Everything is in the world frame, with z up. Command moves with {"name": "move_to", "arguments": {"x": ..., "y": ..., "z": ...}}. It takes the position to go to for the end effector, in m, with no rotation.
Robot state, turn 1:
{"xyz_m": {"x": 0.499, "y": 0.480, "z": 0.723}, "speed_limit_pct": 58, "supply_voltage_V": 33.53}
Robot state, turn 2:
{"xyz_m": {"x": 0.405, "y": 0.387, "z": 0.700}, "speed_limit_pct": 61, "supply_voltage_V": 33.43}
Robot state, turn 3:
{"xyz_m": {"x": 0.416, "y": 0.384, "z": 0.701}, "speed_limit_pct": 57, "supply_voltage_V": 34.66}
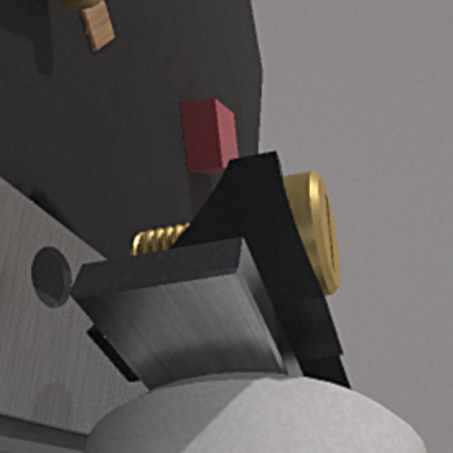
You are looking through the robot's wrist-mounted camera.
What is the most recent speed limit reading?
57%
